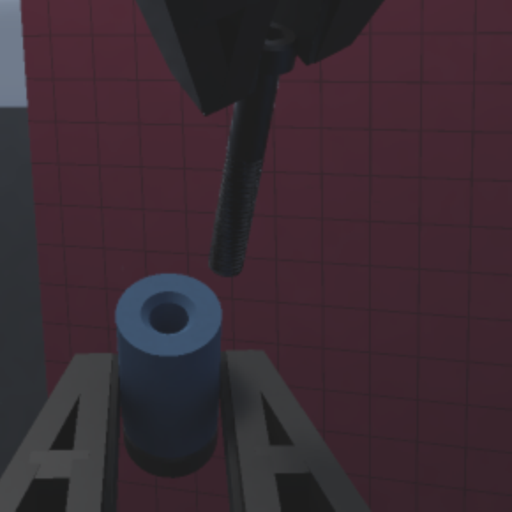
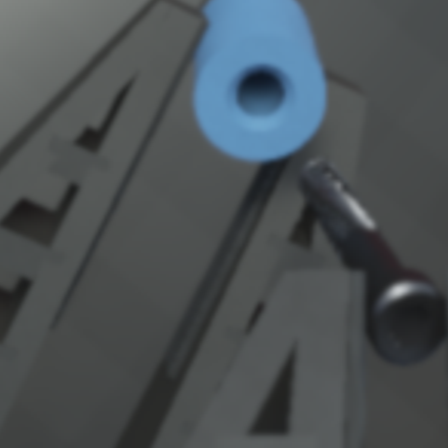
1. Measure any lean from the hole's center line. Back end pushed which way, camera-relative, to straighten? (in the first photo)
Toward the camera.

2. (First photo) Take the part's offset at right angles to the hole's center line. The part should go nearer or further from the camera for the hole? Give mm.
Further, 2 mm.

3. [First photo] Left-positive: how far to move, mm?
6 mm

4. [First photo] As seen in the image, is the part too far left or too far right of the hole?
Too far right

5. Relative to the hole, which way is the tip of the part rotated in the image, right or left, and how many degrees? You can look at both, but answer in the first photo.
Left, 7 degrees

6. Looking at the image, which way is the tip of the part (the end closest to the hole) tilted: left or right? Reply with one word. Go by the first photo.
left

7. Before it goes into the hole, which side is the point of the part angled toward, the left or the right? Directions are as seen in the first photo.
It's angled toward the left.
